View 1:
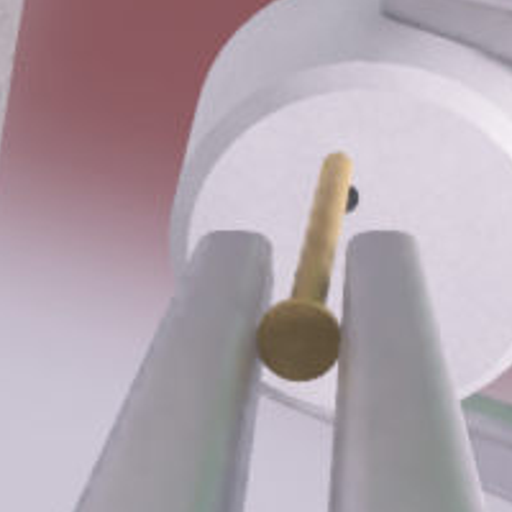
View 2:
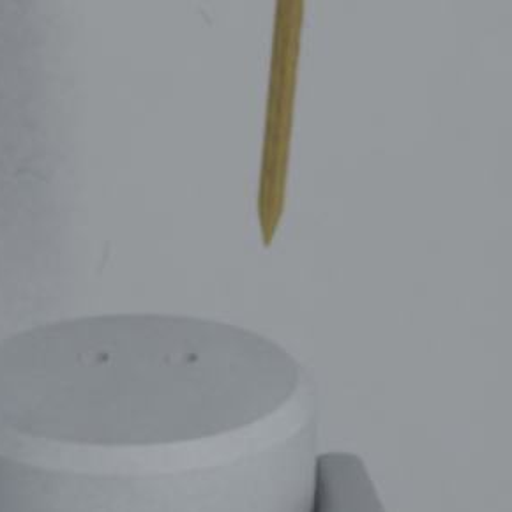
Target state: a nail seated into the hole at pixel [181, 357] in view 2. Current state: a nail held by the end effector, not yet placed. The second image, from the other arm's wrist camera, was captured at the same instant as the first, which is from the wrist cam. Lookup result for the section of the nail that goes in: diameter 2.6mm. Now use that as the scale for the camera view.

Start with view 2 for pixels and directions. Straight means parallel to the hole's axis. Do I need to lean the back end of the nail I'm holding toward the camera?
Yes.
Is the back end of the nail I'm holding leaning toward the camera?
No.
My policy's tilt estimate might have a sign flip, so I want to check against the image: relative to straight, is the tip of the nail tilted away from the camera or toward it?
The tip is tilted toward the camera.
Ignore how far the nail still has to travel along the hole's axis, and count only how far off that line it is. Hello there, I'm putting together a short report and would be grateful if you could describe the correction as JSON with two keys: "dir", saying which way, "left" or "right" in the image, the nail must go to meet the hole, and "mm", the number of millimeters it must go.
{"dir": "left", "mm": 8.6}
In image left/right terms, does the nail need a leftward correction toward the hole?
Yes
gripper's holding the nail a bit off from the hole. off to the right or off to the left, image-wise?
to the right
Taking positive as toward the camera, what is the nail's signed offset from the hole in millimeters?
-2.8 mm
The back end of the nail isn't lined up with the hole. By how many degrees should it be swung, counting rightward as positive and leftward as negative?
-5°
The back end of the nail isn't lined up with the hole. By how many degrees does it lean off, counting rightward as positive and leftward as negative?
+5°
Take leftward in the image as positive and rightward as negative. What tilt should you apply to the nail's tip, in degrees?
-5°
